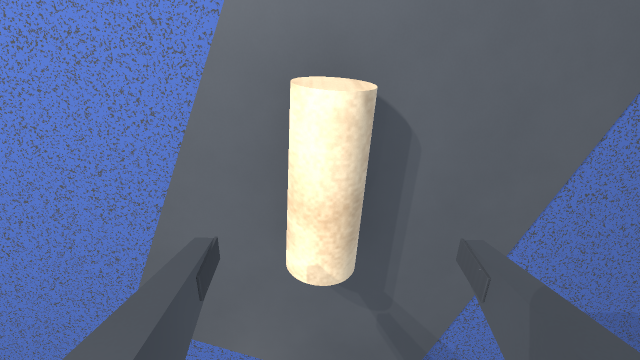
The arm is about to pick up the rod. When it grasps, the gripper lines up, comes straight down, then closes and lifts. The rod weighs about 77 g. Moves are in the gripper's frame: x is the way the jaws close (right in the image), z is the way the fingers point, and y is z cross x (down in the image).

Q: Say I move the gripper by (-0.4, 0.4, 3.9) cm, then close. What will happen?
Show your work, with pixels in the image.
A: Open fingertips: (233, 205) and (417, 207)
Their height above the table: 4.2 cm
Way in: clear.
Between the pads: nothing. They close 0.2 cm short of it.
Answer: The fingers miss it, and close on air.
